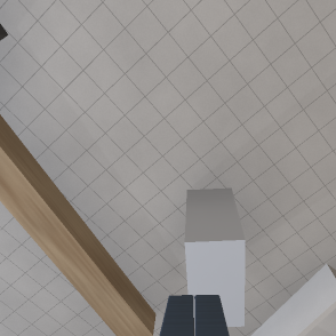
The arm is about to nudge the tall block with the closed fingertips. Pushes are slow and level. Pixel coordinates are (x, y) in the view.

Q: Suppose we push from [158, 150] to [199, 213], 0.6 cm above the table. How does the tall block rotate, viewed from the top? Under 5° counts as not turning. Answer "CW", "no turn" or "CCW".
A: no turn
